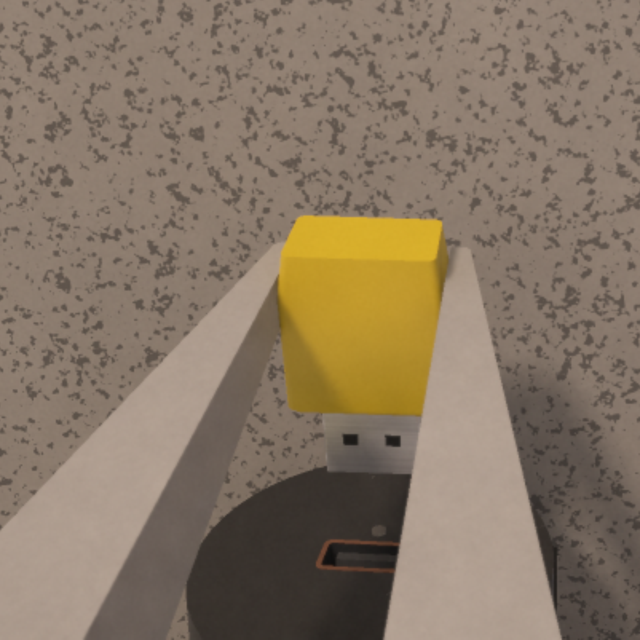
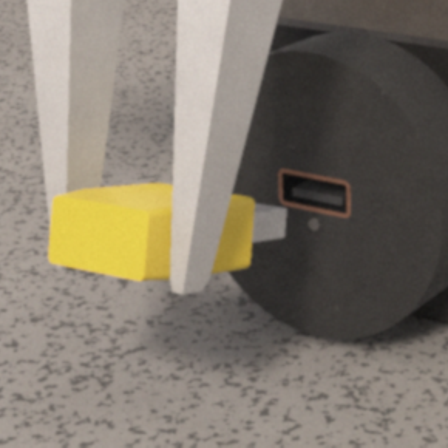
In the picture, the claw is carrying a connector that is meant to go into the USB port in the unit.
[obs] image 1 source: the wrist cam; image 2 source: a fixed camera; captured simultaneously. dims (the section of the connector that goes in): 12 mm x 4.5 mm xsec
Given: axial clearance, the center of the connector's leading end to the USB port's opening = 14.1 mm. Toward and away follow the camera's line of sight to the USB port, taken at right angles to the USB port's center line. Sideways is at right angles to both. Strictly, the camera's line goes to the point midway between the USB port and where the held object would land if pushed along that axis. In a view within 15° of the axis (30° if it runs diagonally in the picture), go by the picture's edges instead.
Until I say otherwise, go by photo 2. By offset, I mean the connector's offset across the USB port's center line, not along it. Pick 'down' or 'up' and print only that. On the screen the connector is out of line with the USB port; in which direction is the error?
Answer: up
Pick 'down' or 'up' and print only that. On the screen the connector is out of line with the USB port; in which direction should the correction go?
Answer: down
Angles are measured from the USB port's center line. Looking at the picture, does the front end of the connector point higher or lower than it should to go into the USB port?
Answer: lower
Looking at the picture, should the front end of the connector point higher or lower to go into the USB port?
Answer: higher
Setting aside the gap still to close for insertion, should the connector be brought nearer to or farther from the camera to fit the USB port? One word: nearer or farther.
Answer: nearer
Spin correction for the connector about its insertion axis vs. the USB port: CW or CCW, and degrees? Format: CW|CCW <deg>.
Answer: CW 3
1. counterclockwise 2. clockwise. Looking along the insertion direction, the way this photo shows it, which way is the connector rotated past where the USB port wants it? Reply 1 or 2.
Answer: 1
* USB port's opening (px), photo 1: (370, 556)
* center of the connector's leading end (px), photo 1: (376, 461)
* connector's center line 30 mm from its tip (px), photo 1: (365, 264)
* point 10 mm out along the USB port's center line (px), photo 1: (369, 488)
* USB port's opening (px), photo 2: (314, 192)
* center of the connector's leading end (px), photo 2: (254, 217)
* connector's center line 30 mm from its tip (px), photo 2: (116, 235)
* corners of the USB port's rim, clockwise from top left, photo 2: (281, 172), (346, 184), (347, 214), (282, 200)
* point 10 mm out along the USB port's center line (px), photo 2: (277, 212)
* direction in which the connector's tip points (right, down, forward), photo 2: [0.48, 0.03, 0.87]
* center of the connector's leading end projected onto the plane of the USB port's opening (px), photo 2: (308, 189)
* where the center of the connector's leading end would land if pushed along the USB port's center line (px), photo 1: (378, 558)
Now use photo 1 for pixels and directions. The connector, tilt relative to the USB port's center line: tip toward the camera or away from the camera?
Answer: away
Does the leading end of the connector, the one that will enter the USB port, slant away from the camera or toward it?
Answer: away
